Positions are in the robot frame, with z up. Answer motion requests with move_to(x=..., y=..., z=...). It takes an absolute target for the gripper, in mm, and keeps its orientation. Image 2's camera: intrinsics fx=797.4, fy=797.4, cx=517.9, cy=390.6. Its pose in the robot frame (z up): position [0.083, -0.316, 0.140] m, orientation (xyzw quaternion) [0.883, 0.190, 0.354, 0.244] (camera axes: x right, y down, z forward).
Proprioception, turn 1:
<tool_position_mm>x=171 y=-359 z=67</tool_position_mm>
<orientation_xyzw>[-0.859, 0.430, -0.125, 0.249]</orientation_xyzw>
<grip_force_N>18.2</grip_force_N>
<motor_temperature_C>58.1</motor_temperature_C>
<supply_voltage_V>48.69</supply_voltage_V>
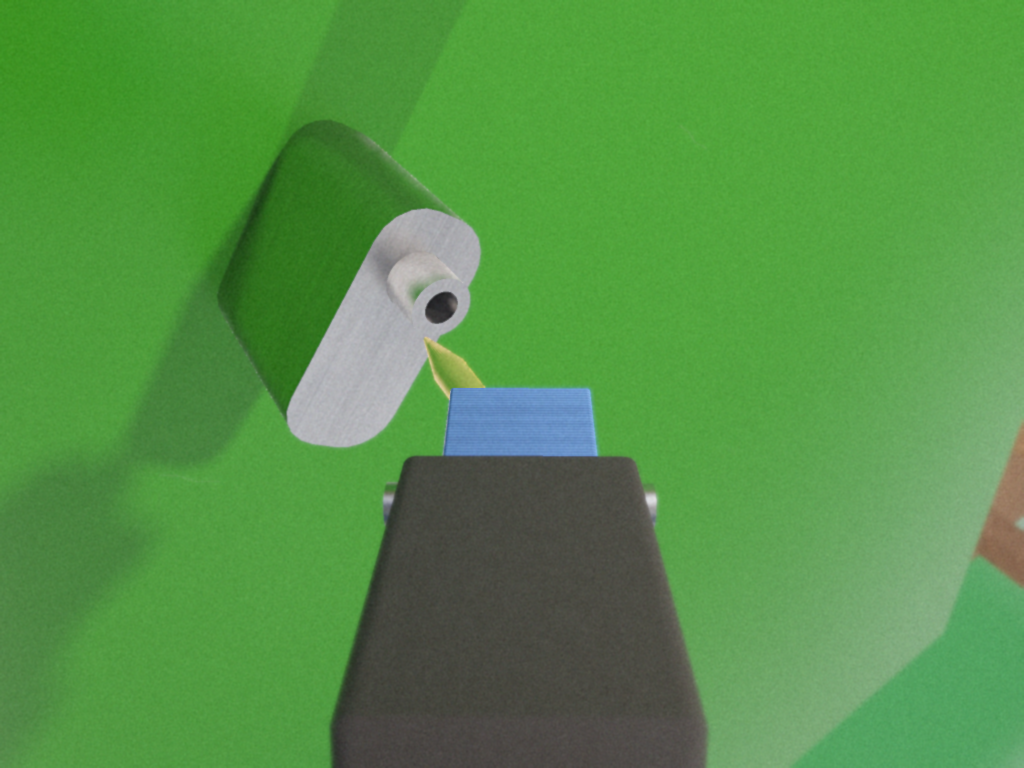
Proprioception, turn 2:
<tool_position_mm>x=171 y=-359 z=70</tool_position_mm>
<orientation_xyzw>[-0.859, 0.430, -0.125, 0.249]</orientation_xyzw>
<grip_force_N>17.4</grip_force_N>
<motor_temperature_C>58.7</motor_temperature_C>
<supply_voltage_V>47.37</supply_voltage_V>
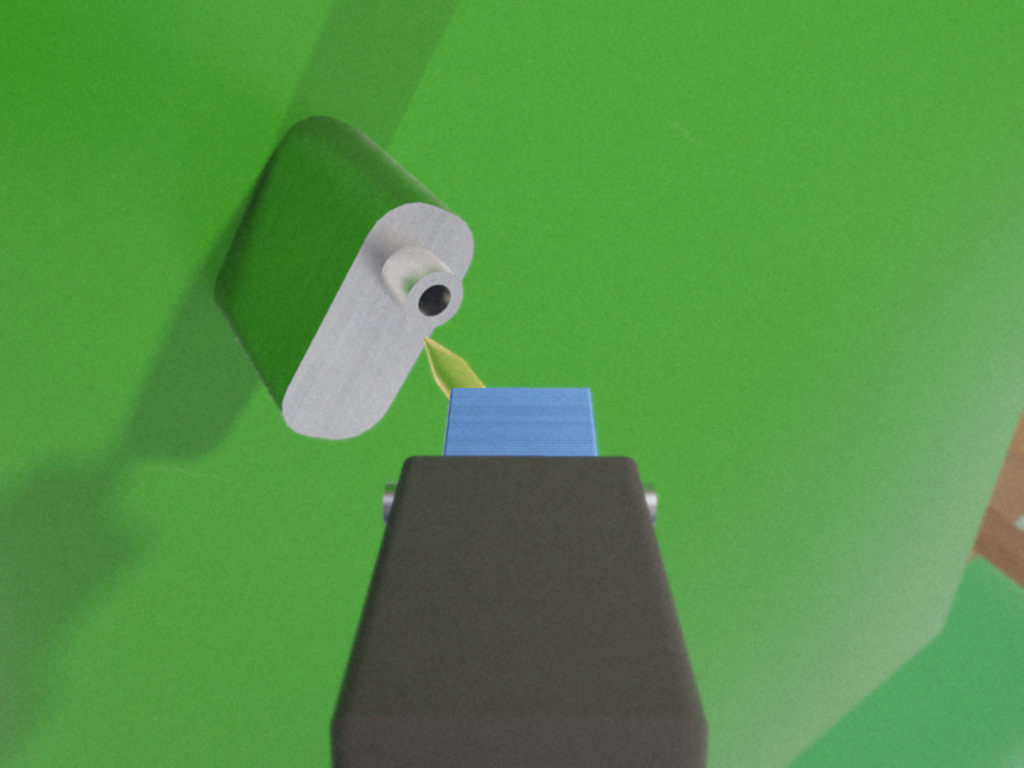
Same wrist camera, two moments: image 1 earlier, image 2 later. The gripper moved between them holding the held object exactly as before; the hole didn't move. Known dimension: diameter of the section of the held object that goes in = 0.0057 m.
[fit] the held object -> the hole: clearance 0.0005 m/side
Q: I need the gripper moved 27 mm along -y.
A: move_to(x=171, y=-386, z=70)
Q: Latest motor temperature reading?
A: 58.7 C
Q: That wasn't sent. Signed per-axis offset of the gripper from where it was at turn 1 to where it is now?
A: x=0 y=0 z=3
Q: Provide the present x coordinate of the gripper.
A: 171 mm
